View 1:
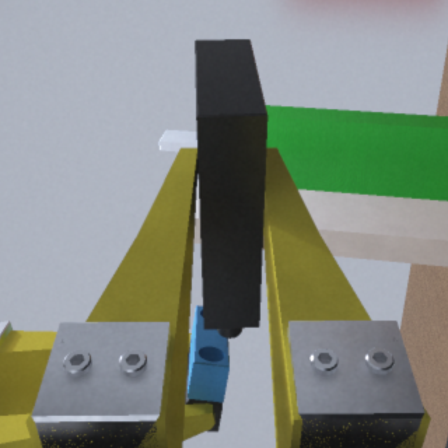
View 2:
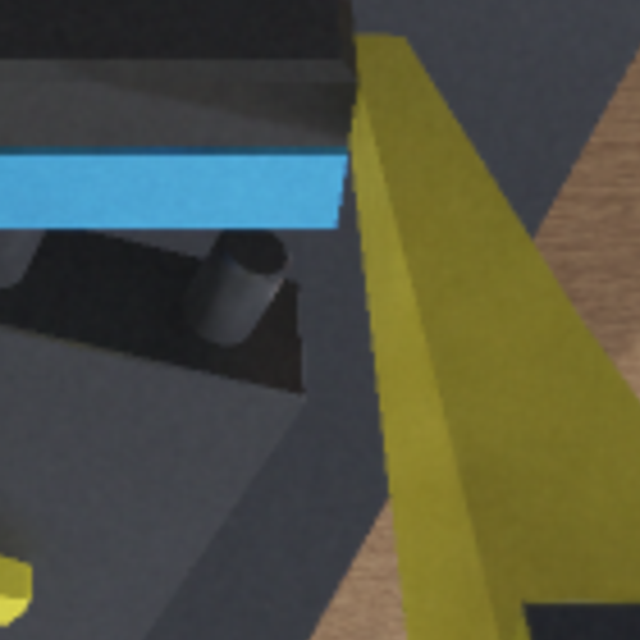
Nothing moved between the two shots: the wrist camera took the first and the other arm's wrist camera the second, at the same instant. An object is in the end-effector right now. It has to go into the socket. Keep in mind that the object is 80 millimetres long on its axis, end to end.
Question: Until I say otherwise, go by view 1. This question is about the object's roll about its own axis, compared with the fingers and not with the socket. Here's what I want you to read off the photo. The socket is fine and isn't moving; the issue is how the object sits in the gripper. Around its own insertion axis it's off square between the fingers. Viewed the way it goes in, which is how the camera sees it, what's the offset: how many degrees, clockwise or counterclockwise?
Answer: 3 degrees counterclockwise

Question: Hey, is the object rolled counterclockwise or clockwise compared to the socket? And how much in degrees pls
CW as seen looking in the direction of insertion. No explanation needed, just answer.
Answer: counterclockwise, 3 deg

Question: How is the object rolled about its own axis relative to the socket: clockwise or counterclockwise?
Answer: counterclockwise

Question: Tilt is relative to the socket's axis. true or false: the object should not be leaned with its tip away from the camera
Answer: true

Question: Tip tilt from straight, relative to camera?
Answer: 20° away from the camera.

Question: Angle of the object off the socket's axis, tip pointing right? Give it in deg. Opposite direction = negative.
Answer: 7

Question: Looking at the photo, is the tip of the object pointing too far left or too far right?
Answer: It's pointing too far right.

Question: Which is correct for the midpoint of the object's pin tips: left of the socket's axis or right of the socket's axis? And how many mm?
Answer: right, 3 mm

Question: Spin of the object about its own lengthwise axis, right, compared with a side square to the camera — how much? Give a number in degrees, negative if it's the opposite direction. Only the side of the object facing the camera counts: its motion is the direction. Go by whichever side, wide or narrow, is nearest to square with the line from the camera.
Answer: 3
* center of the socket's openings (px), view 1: (211, 333)
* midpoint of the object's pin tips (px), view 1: (227, 299)
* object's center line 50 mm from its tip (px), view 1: (227, 170)
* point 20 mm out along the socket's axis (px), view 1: (221, 276)
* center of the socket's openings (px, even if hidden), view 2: (137, 179)
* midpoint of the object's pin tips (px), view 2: (139, 219)
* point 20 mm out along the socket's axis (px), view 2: (137, 289)
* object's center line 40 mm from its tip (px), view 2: (20, 446)
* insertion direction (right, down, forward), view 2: [0.00, -0.58, -0.81]
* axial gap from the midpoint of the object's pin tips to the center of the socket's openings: 12 mm
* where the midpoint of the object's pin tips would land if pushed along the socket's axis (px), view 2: (139, 149)
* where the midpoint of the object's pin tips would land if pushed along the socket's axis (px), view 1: (221, 333)

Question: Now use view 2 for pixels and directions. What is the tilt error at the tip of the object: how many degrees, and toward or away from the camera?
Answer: 10° away from the camera

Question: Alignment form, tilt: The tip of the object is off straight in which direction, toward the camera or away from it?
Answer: The tip is off straight by 10° away from the camera.

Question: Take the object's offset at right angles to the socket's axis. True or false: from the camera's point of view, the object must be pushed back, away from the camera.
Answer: False

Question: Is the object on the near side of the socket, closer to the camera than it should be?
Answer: No
